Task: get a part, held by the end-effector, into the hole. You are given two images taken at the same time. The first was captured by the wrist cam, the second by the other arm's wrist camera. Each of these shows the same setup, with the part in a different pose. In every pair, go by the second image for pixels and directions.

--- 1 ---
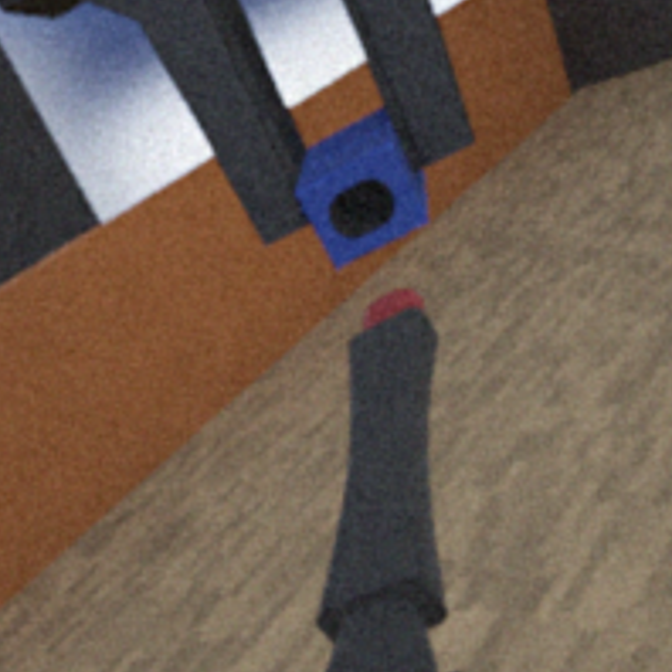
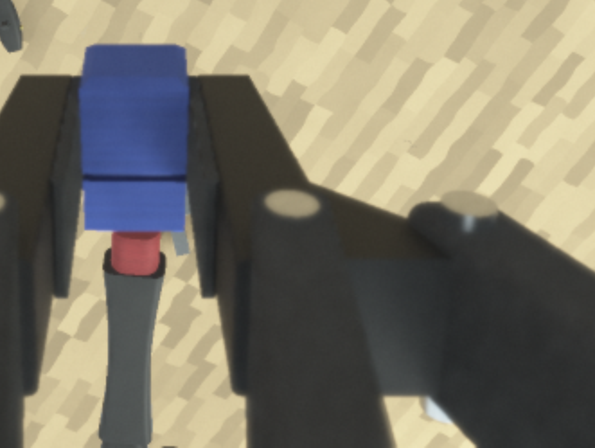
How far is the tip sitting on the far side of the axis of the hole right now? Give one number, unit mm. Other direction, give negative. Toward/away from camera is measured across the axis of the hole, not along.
+9.5

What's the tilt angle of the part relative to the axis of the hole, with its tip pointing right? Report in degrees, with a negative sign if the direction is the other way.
+2

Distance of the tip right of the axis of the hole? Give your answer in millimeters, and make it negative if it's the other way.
+0.2

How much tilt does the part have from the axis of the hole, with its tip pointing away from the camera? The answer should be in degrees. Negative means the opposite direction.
-4

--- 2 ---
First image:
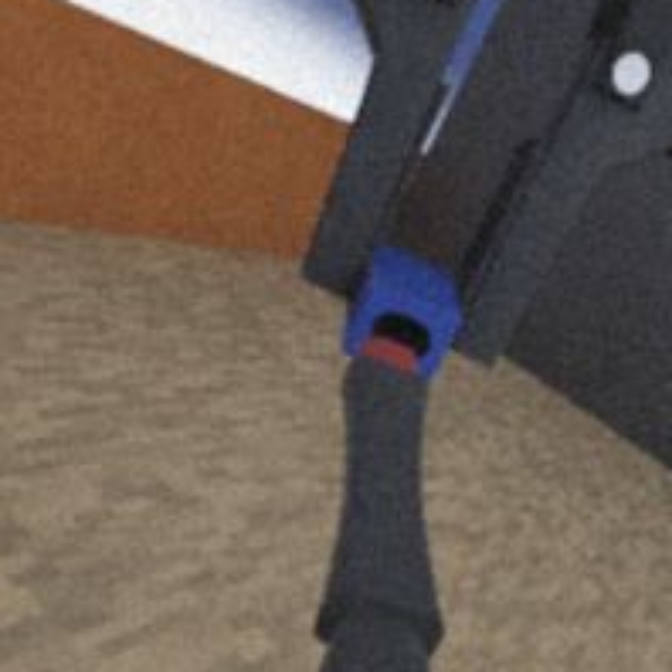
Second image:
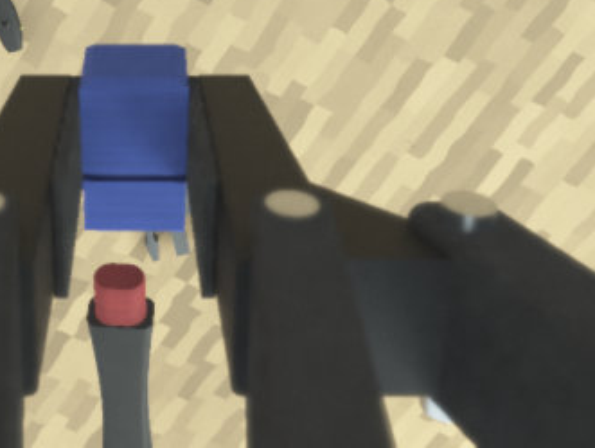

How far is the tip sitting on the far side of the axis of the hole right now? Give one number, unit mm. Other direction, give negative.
-0.5

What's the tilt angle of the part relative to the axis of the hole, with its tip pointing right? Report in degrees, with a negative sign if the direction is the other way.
-1

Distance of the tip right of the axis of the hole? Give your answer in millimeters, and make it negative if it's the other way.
-2.5

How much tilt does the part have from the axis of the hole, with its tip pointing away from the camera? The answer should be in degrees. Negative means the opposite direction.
-4

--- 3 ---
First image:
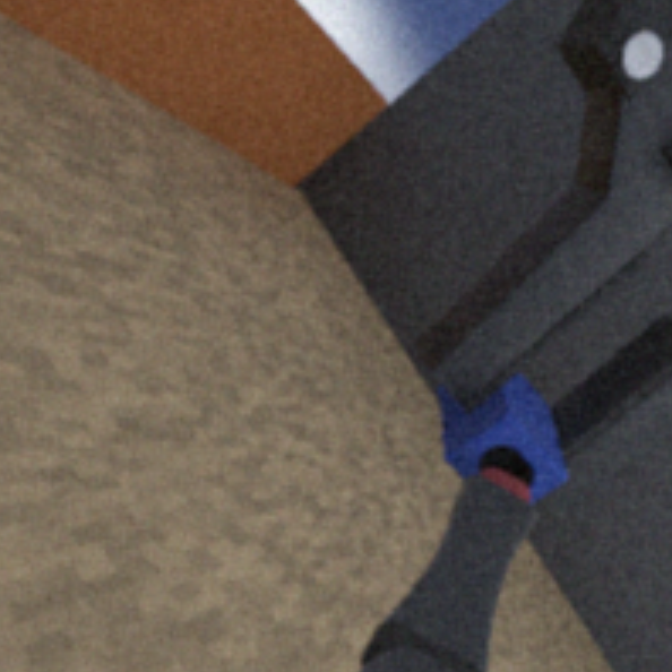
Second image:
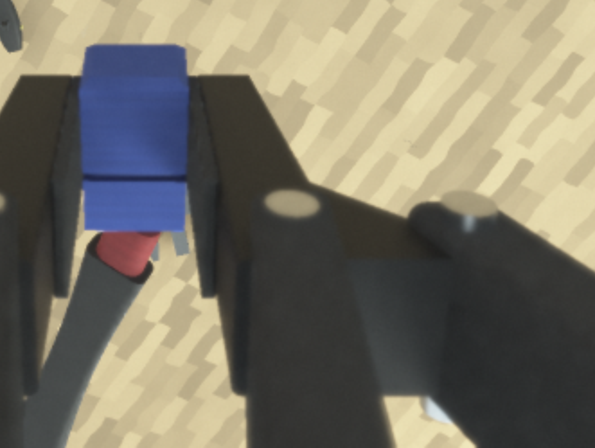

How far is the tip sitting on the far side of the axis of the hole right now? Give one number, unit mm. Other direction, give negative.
+1.3

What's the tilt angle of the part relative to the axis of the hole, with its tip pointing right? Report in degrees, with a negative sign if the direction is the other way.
+20

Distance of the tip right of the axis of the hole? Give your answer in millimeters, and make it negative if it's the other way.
+0.3

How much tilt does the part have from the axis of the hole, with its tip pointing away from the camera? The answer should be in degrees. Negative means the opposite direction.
-1

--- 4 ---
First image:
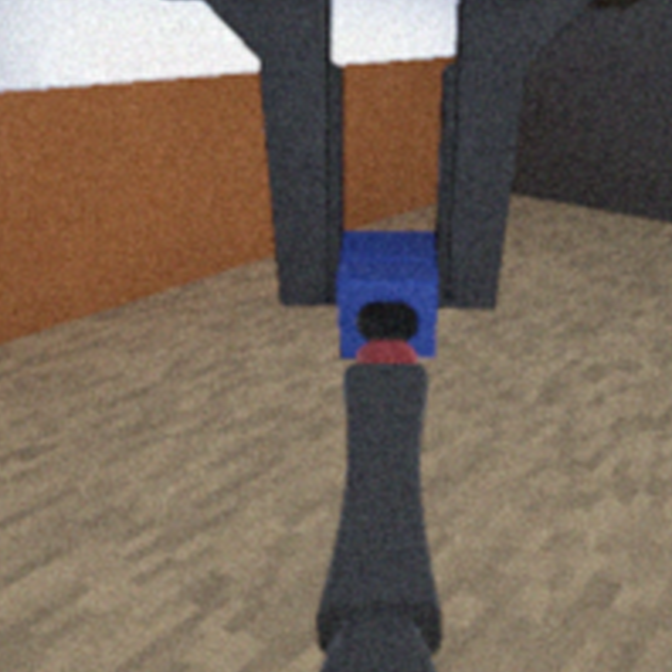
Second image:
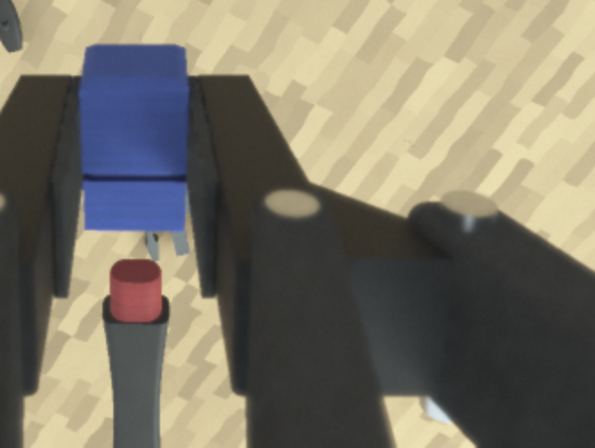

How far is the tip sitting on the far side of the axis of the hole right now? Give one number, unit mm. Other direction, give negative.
0.0

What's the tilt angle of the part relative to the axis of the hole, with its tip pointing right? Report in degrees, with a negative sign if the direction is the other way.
0

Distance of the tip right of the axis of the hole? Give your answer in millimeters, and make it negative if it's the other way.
0.0

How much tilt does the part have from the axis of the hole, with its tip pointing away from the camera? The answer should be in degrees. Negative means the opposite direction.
0

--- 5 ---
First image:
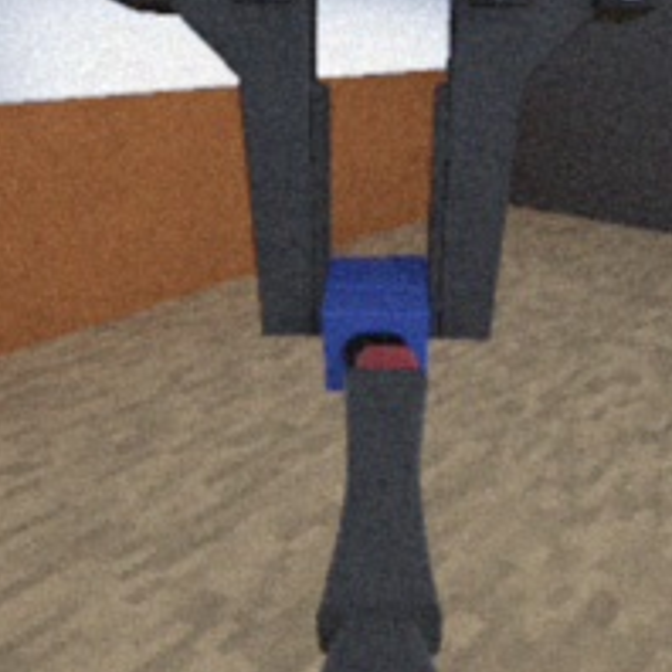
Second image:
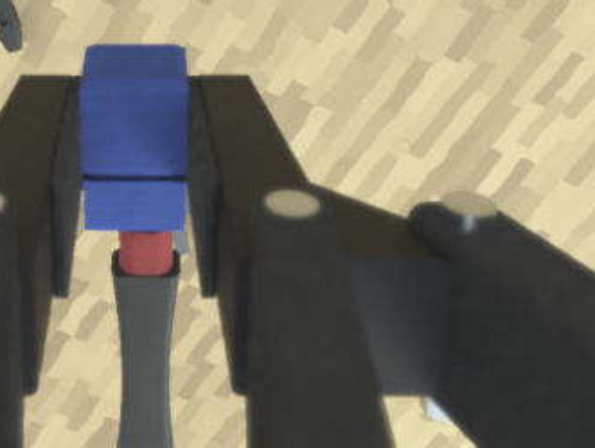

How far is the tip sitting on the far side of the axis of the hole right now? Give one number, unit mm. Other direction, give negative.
+0.1

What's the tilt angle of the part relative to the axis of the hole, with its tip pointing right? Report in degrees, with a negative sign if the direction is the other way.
0

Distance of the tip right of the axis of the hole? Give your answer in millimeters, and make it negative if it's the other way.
+1.5

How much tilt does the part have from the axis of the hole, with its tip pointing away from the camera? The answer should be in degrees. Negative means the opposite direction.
0
